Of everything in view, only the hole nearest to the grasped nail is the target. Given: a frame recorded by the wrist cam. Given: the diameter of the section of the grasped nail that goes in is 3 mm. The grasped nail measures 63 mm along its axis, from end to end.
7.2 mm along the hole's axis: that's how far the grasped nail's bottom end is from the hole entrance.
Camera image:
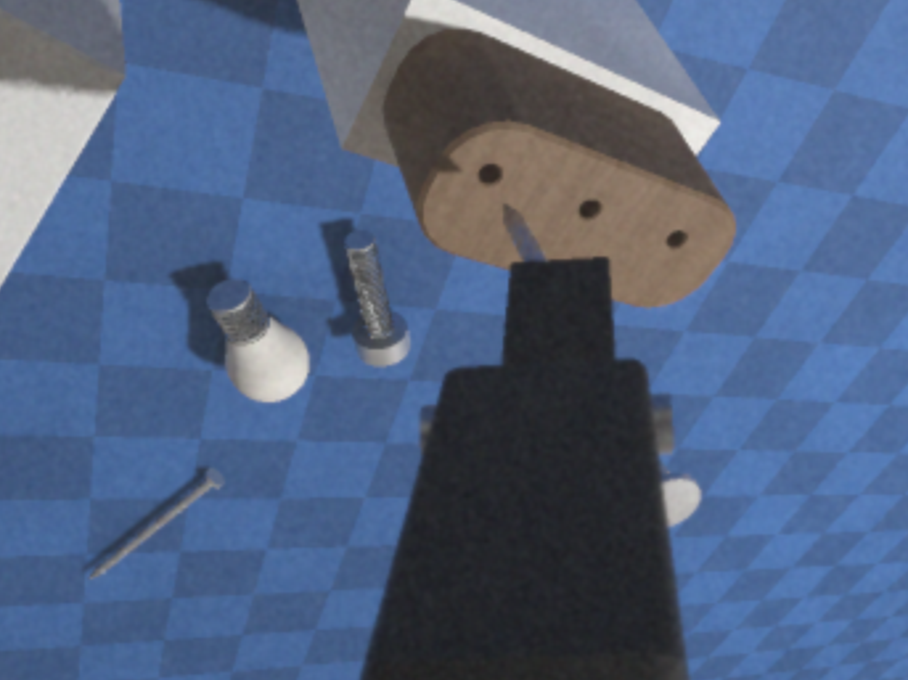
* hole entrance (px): (489, 175)
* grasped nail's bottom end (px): (504, 205)
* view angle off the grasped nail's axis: 31°
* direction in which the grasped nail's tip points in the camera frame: [-0.28, -0.66, 0.70]
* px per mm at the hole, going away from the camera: 5.6
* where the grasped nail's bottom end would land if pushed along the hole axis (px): (491, 174)
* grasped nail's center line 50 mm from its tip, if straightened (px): (622, 474)

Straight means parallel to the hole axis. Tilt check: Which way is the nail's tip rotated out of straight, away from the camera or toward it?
The tip is rotated 9° away from the camera.

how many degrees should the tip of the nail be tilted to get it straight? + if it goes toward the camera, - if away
+9°
